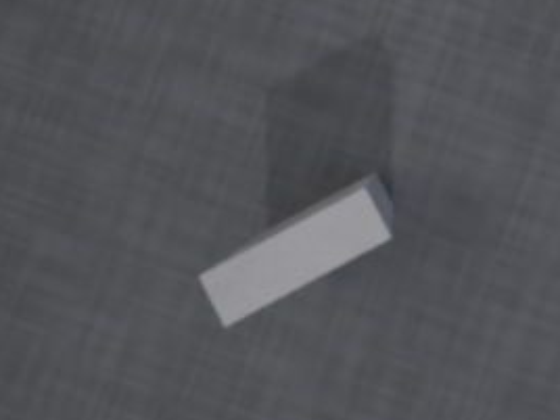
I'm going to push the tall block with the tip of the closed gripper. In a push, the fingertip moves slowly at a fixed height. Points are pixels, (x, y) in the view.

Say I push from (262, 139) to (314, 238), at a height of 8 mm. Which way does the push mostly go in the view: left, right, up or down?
down

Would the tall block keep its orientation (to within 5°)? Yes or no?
No
